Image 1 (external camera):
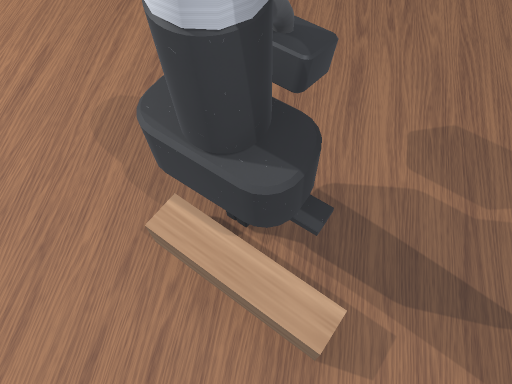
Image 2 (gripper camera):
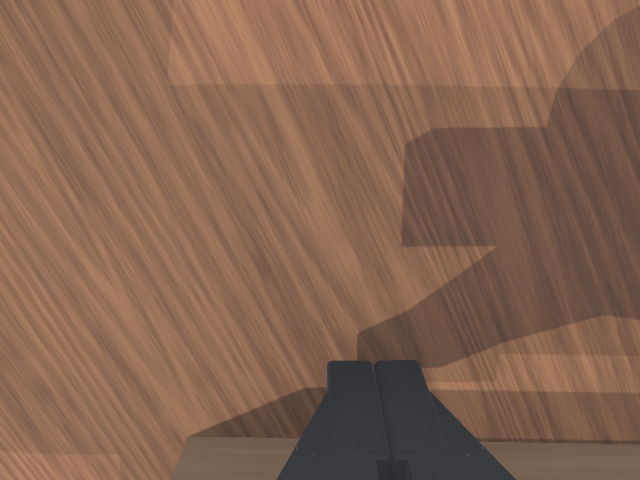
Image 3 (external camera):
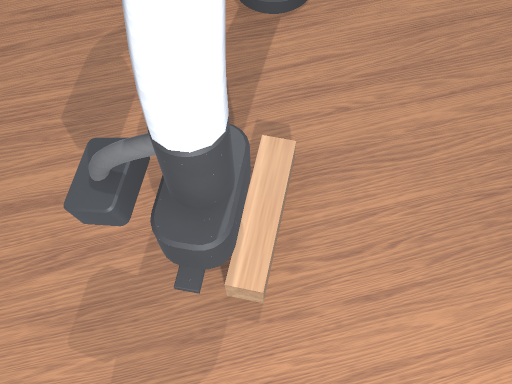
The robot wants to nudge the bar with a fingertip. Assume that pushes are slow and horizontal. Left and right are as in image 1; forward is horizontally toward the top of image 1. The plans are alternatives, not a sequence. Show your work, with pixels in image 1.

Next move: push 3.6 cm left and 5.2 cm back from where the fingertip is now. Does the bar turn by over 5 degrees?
Center of mass: [241, 272]
Path: [239, 217] to [186, 285]
Looking along the push, its line passes 2.8 cm right of the center of mass.
Pushing on the right turns it counterclockwise.
Answer: Yes.

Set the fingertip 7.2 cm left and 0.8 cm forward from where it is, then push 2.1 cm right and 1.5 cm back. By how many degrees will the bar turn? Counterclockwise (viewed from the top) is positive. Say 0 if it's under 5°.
Center of mass: [241, 272]
Path: [147, 208] to [172, 226]
The line of the push goes through the center of mass.
That leaves almost no lever to turn it.
Answer: 0
